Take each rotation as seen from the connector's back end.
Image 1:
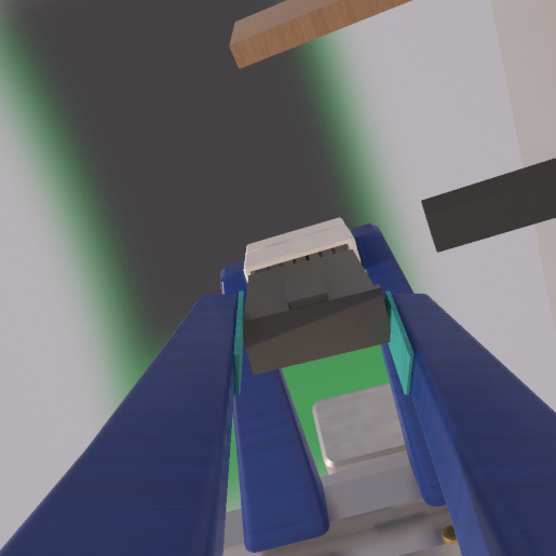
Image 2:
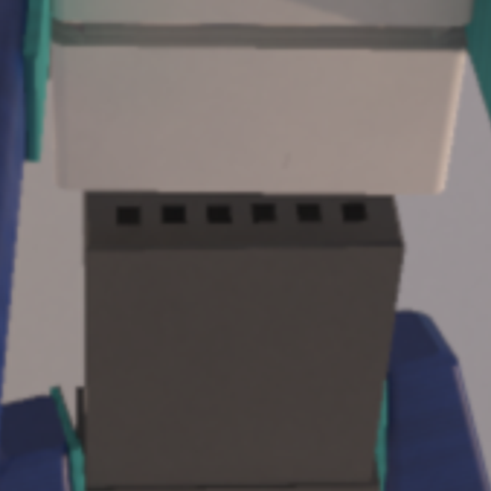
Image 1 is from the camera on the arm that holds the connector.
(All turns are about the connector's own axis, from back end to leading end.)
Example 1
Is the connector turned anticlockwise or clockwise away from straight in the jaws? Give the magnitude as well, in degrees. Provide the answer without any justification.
anticlockwise, 14°
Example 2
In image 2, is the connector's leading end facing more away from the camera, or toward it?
toward
